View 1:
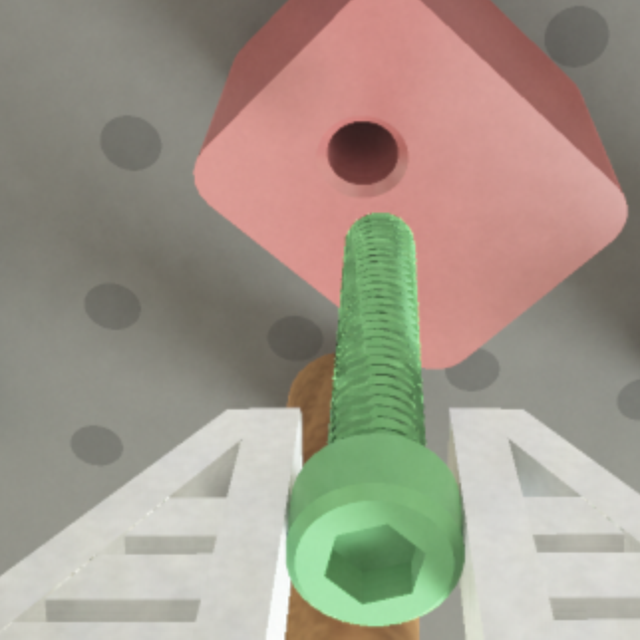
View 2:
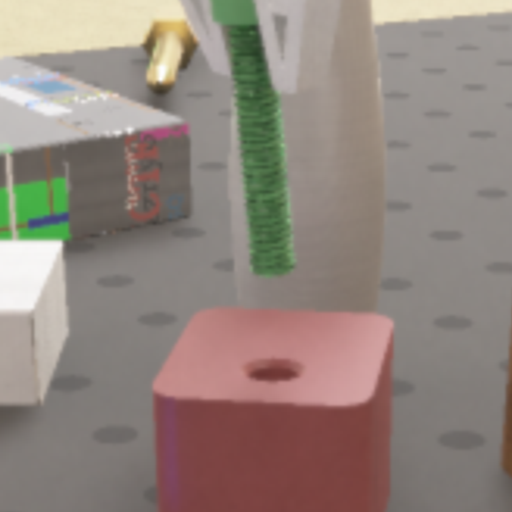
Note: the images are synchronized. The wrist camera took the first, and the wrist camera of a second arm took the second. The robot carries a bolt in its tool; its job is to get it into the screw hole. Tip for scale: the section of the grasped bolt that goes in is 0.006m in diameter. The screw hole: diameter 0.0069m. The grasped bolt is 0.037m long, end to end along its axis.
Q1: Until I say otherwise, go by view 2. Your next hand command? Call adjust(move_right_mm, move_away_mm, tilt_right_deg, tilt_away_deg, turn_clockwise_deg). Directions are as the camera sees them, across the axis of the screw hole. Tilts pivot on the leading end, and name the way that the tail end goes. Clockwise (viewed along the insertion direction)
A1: adjust(-0.2, -2.3, 4, 3, 0)
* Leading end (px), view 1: (379, 242)
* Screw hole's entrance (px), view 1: (362, 157)
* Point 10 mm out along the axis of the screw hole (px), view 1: (359, 209)
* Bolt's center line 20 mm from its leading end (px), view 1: (377, 376)
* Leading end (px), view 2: (273, 269)
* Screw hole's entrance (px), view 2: (273, 369)
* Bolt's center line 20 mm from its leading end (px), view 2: (259, 117)
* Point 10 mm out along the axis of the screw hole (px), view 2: (272, 297)
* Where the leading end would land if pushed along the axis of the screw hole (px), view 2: (274, 363)
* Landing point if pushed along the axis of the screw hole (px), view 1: (381, 171)
